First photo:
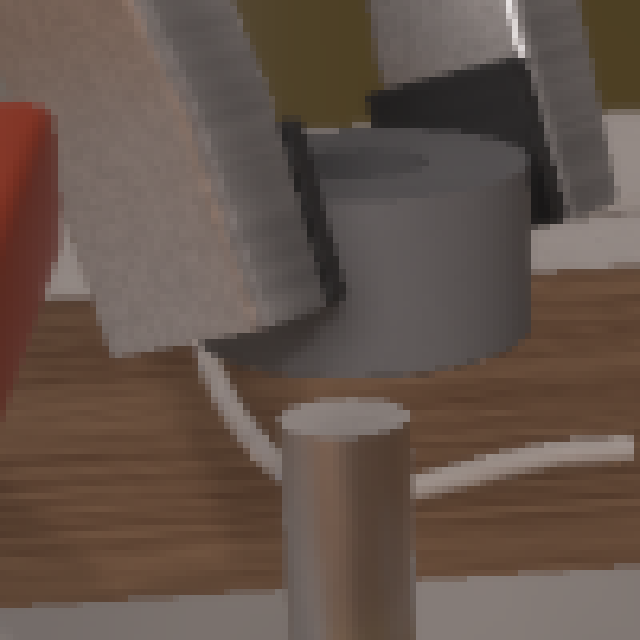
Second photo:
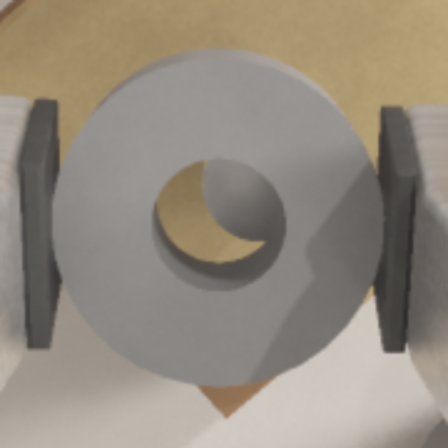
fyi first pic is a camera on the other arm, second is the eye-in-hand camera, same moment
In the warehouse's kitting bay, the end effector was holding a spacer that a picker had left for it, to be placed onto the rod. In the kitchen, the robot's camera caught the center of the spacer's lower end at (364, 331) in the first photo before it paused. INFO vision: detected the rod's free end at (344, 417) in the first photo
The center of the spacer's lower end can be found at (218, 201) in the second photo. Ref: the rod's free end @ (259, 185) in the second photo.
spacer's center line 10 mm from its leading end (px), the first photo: (360, 218)
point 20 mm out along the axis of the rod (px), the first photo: (336, 190)
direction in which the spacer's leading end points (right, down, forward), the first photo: [0.02, 0.97, 0.23]
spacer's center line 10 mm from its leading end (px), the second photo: (218, 217)
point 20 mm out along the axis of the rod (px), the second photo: (264, 216)
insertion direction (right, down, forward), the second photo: [-0.07, -0.20, 0.98]
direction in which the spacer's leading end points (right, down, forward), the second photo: [-0.07, -0.20, 0.98]
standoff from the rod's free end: 6.6 mm
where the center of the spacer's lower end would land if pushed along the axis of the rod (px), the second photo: (218, 191)
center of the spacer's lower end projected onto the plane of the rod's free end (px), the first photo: (367, 404)
